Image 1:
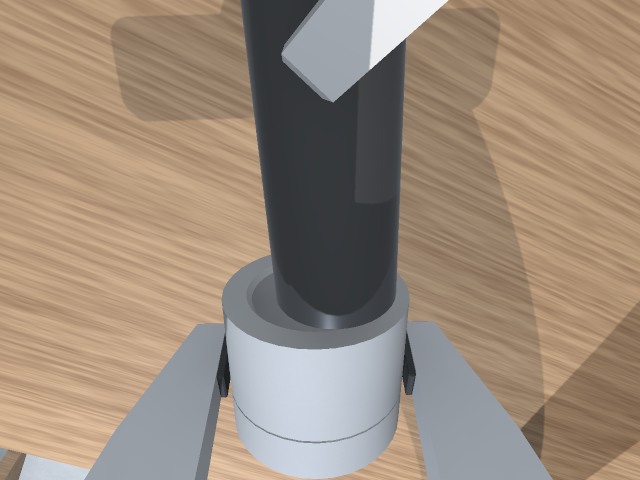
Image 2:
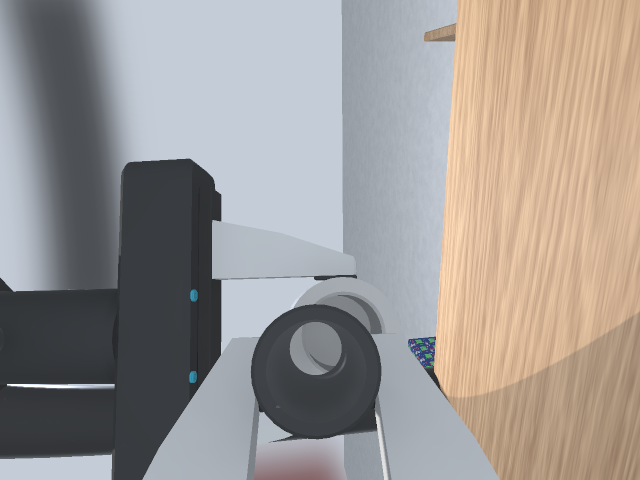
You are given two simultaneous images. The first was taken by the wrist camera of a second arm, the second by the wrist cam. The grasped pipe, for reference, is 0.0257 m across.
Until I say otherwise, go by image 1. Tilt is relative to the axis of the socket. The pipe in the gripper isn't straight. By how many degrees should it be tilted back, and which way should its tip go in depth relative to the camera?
4°, tip toward the camera
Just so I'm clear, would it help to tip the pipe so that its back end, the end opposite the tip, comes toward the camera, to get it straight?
No
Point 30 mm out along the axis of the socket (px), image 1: [314, 171]
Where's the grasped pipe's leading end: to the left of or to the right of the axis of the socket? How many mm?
5 mm right
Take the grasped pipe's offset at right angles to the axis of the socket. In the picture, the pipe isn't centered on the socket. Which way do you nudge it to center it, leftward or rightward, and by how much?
Leftward, 5 mm
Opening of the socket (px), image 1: [315, 289]
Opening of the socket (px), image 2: [344, 334]
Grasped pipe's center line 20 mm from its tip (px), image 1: [332, 205]
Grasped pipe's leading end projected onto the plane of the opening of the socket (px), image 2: [314, 346]
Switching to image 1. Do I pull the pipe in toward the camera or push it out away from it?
Push it out away from the camera, 12 mm.
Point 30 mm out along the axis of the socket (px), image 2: [356, 340]
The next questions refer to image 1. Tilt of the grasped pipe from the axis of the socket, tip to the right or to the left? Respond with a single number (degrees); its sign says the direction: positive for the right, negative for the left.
3
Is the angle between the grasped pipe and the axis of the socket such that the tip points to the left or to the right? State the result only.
Right
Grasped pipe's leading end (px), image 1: [335, 289]
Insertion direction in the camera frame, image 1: [0.00, 0.90, 0.44]
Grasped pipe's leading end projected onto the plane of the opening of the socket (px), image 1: [335, 318]
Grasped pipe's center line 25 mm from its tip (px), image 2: [315, 352]
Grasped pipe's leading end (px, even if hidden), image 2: [315, 348]
